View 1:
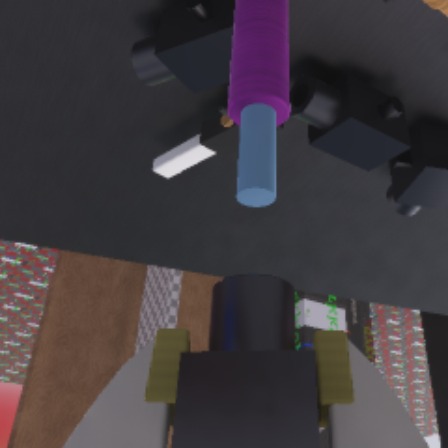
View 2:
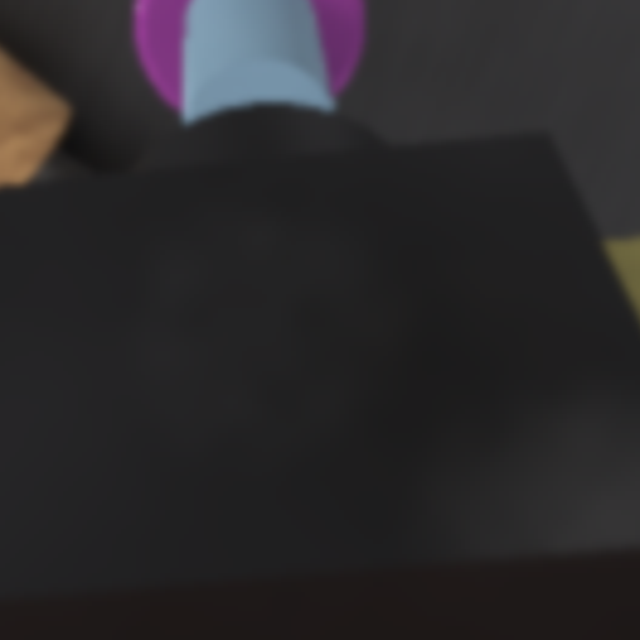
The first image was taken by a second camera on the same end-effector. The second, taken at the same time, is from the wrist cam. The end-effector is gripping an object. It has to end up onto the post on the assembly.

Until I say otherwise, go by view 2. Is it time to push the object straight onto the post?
Yes. It's lined up and straight, so push it straight on.
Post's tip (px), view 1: (256, 197)
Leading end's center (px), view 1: (253, 289)
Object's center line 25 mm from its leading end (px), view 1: (249, 438)
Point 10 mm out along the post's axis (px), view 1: (254, 240)
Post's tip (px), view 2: (259, 131)
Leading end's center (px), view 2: (270, 259)
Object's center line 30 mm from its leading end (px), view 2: (295, 577)
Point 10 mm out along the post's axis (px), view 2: (264, 190)
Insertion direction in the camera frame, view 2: [0.02, -0.37, 0.93]
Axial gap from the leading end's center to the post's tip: 20.1 mm
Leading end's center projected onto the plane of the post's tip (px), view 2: (259, 131)
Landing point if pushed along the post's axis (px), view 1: (256, 197)
